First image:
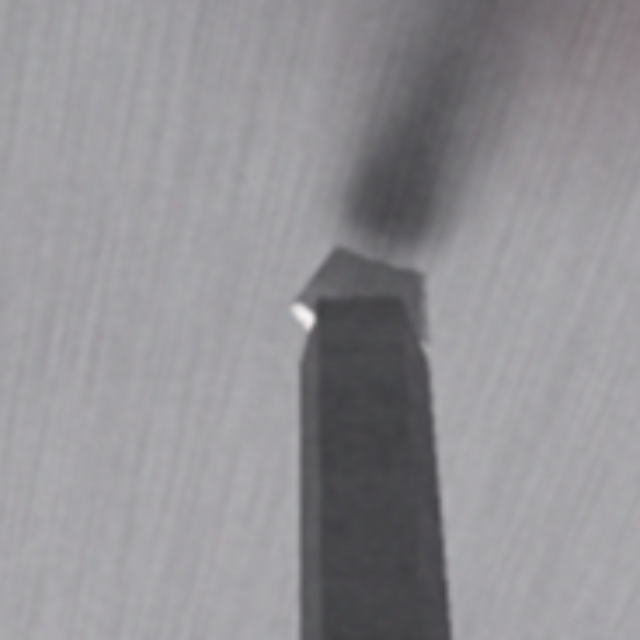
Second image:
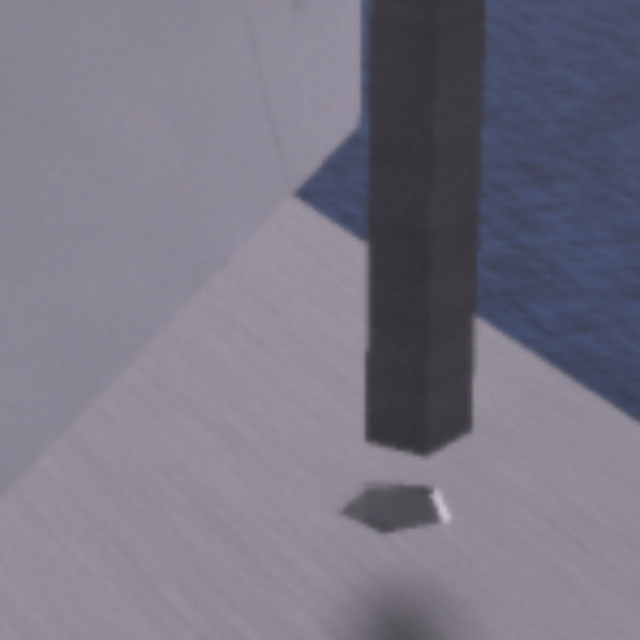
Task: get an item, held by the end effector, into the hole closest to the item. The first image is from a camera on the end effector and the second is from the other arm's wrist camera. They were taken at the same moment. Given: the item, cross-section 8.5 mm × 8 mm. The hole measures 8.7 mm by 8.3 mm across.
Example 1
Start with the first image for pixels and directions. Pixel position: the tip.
(362, 346)
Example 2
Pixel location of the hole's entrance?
(366, 310)
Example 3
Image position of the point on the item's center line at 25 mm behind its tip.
(372, 582)
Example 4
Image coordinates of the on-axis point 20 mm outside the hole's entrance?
(331, 496)
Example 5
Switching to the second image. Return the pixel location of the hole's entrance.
(393, 505)
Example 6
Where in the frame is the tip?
(415, 427)
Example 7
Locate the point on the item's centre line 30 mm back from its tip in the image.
(423, 75)
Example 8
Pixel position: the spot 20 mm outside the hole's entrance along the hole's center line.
(409, 271)
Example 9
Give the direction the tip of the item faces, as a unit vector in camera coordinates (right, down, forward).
[-0.06, 0.92, 0.38]
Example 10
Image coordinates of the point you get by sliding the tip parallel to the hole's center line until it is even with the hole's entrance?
(409, 519)
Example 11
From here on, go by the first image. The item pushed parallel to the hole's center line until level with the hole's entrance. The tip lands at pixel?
(375, 277)
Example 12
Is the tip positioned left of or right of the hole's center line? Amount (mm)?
Right, 0.2 mm
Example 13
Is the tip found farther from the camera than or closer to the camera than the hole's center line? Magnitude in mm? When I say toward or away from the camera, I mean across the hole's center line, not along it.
Closer, 2.7 mm
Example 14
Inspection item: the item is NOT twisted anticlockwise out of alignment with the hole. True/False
False
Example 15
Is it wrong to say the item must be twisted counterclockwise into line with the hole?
Yes
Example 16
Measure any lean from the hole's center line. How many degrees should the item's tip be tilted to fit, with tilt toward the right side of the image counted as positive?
7°
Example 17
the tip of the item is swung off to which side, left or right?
left
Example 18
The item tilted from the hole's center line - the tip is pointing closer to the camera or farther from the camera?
Farther
